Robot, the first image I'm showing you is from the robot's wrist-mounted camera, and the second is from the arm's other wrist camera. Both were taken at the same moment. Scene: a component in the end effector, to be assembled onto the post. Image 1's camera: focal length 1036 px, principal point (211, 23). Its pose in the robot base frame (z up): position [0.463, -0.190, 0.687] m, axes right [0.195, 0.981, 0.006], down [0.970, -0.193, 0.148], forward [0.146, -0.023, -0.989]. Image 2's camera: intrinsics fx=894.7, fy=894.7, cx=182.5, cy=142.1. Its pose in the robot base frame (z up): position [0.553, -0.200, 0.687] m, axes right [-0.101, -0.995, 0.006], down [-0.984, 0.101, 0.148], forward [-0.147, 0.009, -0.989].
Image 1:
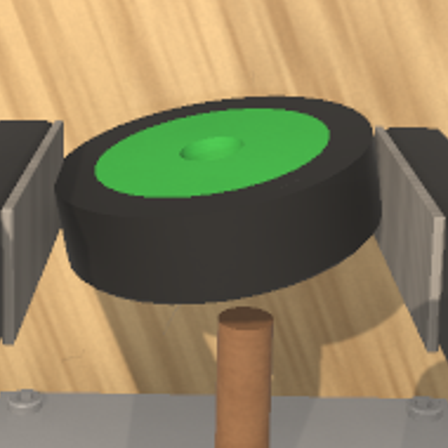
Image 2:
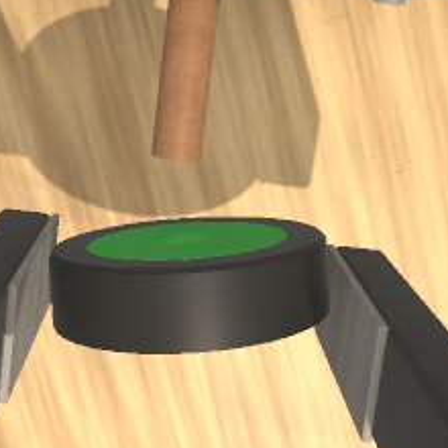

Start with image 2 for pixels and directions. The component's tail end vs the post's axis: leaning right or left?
Right
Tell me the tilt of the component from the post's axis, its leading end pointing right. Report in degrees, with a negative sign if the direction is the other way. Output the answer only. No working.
-10.3
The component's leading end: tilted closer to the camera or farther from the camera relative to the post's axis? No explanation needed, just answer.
Farther
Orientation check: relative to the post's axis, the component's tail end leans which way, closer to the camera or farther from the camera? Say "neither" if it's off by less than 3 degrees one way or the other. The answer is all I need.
Closer
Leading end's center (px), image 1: (224, 227)
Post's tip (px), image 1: (245, 318)
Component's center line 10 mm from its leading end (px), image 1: (214, 164)
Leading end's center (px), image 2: (186, 238)
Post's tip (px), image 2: (176, 156)
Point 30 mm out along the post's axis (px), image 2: (155, 329)
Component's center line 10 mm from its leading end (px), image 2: (190, 297)
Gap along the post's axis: 13.8 mm
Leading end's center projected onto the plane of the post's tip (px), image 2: (196, 158)
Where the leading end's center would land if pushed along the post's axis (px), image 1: (222, 316)
